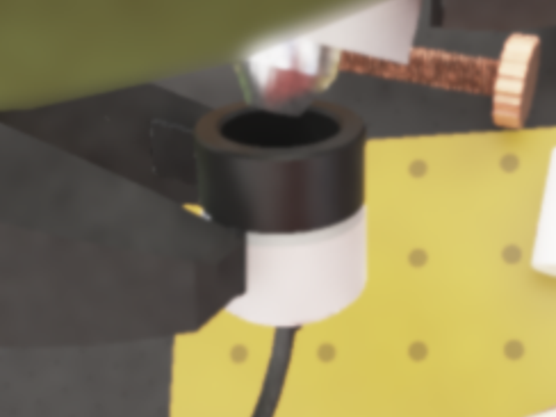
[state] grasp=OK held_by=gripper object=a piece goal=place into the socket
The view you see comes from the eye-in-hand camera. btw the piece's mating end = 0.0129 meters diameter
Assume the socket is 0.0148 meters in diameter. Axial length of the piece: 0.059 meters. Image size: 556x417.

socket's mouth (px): (280, 124)
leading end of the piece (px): (273, 109)
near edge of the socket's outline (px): (281, 146)
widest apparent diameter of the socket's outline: 120 px
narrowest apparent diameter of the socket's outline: 42 px
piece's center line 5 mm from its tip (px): (281, 68)
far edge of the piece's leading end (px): (271, 106)
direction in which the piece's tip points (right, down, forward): [-0.23, 0.95, 0.22]
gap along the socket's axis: 2 mm
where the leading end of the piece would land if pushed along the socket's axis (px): (274, 128)

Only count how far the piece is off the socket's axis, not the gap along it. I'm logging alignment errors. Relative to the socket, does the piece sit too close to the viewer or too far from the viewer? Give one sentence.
It sits too close to the viewer.

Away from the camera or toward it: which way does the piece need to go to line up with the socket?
away

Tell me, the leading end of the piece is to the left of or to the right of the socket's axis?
left

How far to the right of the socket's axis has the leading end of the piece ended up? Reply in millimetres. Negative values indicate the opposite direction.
-1

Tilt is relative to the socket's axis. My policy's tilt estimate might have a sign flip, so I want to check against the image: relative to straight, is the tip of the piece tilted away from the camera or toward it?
The tip is tilted toward the camera.

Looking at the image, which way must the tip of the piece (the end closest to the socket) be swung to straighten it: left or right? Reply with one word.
right

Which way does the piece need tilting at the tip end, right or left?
Right
